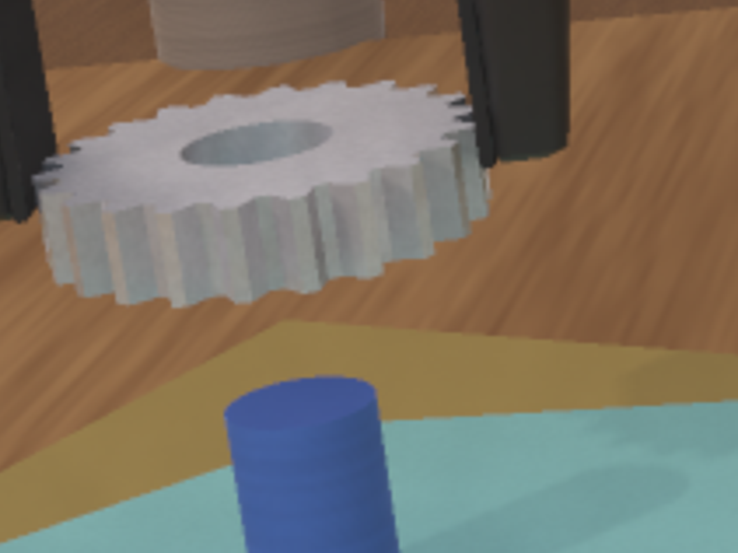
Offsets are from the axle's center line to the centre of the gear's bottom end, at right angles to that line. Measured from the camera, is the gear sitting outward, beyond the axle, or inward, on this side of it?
Outward
